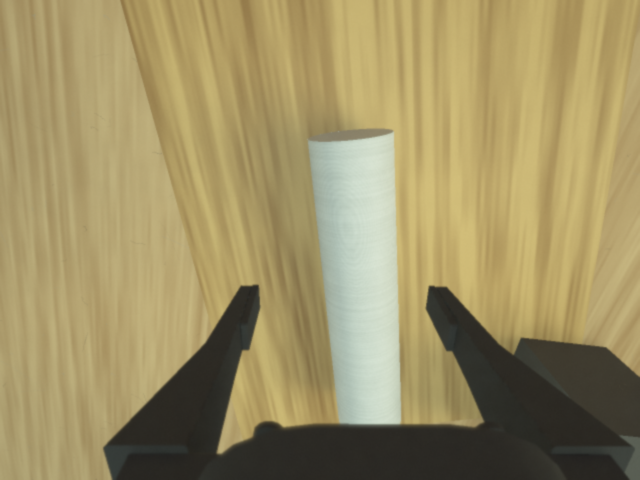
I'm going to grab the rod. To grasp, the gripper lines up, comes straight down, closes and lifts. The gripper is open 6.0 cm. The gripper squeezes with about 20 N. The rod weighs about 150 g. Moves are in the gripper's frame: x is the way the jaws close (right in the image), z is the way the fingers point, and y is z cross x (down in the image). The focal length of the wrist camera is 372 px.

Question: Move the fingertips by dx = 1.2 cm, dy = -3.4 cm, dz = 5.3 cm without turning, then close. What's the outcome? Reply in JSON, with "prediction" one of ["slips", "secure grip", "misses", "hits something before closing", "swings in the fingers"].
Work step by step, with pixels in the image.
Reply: Open fingertips: [298, 171] and [429, 172]
Their height above the table: 1.3 cm
Way in: clear.
The fingers overlap it by 2.3 cm from their tips.
Width at the pads: 3.6 cm
Once gripped, the pads press on it about 5° from head-on.
Weight: about 150 g
Center of mass: [361, 296], 6.4 cm horizontally from the middle of where it's gripped
The pads can hold that.
Answer: {"prediction": "secure grip"}
